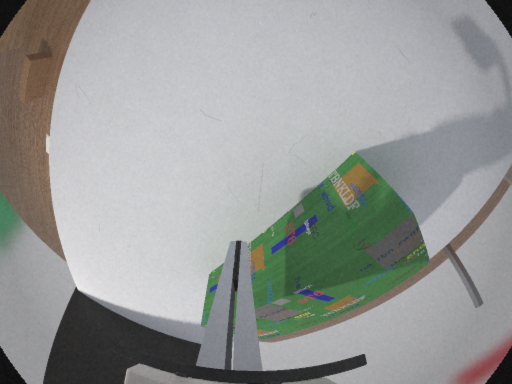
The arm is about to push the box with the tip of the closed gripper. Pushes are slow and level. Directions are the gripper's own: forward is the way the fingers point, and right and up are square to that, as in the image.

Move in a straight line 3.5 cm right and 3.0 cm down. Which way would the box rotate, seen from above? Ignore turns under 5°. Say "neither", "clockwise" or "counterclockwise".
neither
